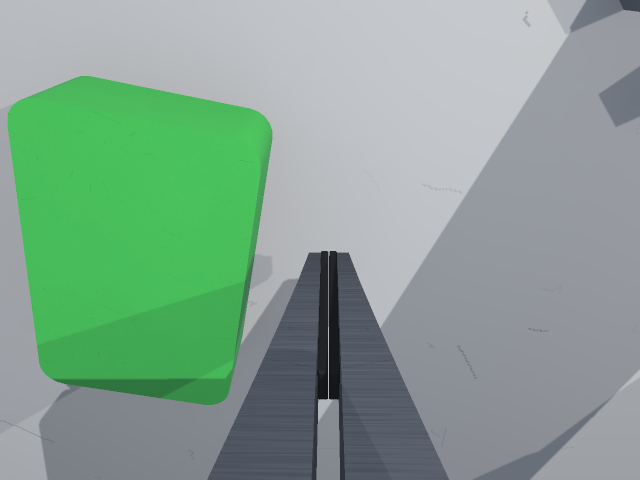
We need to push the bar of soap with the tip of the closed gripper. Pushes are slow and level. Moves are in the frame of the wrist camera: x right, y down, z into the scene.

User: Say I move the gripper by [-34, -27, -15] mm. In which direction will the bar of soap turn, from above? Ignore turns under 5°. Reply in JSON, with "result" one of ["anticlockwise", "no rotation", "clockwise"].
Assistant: {"result": "anticlockwise"}

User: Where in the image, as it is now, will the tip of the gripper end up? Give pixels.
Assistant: [184, 150]

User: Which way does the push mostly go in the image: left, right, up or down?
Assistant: left
